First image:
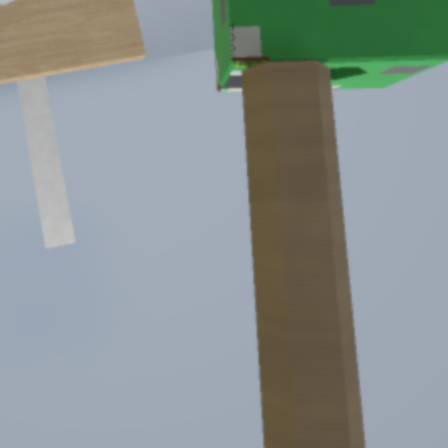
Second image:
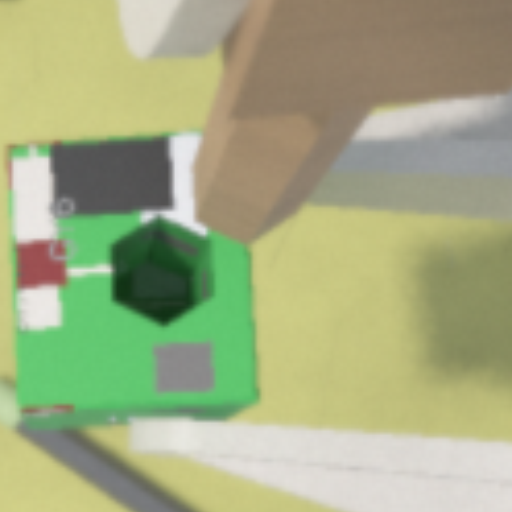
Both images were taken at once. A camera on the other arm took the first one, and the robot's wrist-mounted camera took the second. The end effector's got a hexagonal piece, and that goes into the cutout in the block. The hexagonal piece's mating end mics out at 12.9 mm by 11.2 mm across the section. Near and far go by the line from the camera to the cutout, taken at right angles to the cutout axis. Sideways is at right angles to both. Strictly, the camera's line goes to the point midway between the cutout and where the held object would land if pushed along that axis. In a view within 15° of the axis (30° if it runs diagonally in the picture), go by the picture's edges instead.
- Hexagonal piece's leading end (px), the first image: (284, 69)
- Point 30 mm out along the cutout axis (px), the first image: (343, 265)
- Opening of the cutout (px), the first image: (325, 74)
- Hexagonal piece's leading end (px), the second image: (242, 190)
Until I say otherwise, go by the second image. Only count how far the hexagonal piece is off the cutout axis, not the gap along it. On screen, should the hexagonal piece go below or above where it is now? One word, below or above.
below
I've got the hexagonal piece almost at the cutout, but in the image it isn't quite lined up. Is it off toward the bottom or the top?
top
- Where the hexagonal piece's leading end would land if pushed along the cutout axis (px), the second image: (242, 192)
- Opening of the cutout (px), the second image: (161, 270)
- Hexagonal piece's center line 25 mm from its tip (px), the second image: (272, 134)
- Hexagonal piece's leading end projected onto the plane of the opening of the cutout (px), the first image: (284, 64)
